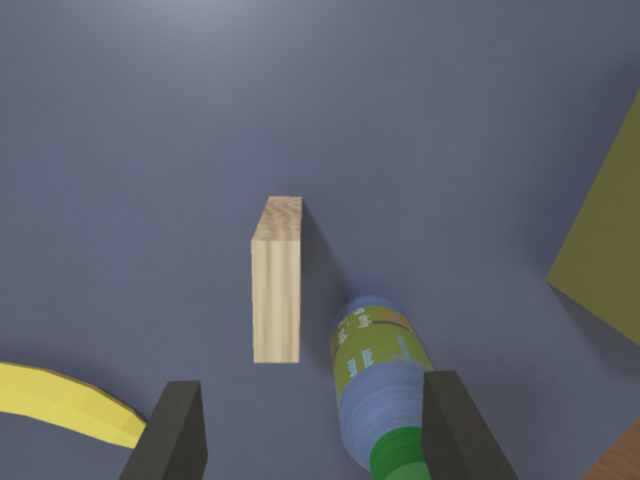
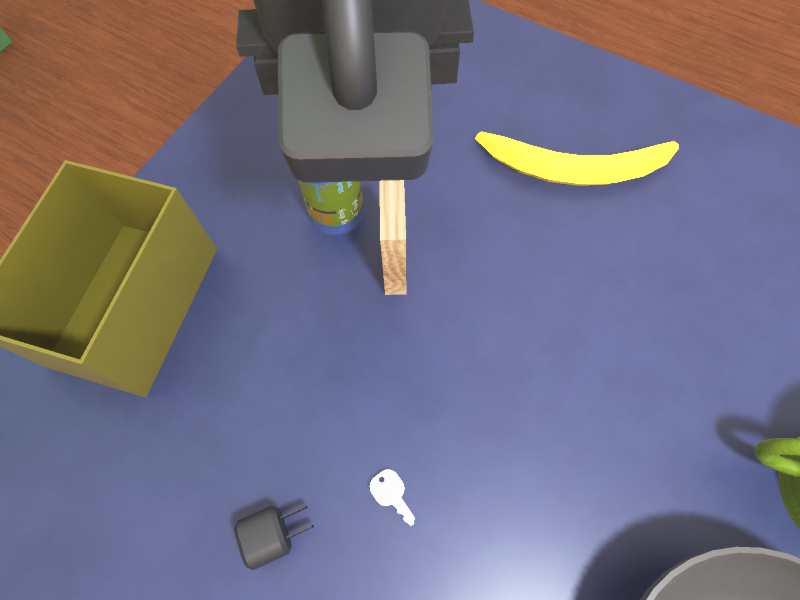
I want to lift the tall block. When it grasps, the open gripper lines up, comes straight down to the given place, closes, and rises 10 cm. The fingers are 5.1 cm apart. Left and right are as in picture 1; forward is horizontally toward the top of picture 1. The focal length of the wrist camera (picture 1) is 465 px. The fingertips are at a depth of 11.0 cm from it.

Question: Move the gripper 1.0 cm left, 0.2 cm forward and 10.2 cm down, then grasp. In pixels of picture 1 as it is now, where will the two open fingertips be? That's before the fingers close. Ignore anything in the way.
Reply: [230, 268] and [344, 264]

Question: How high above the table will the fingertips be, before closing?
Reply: 4.4 cm

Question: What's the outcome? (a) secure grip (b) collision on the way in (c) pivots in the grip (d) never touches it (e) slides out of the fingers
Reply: a
